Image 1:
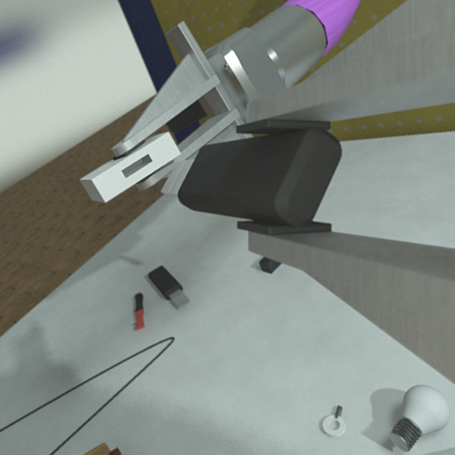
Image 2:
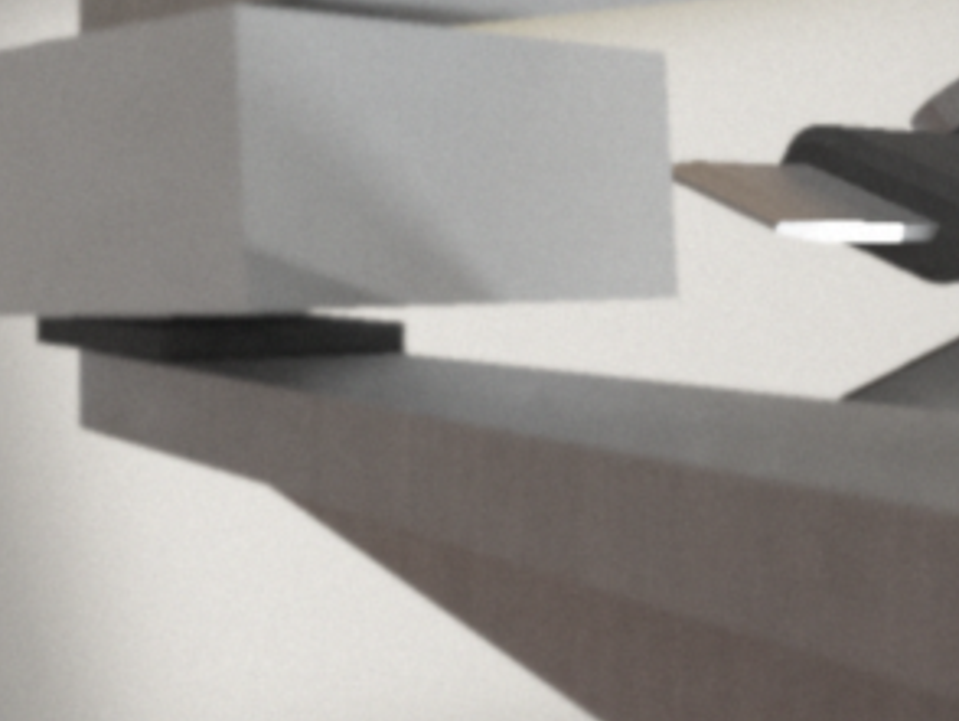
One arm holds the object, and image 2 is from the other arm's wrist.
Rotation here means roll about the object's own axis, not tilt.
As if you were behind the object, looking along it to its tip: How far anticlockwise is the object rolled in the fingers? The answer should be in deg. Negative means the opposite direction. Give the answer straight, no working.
-30.0
